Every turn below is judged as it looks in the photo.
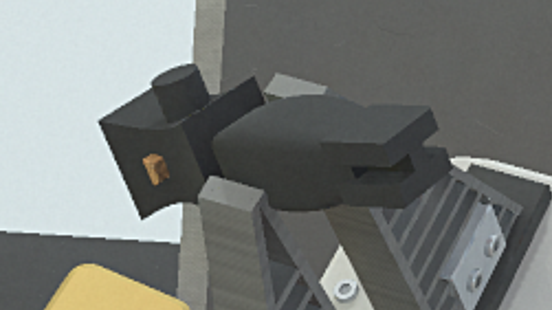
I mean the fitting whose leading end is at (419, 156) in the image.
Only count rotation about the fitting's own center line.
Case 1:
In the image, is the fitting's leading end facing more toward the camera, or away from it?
Toward
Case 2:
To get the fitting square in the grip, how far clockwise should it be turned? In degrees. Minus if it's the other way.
-25
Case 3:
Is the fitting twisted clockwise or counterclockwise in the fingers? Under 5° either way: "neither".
Clockwise
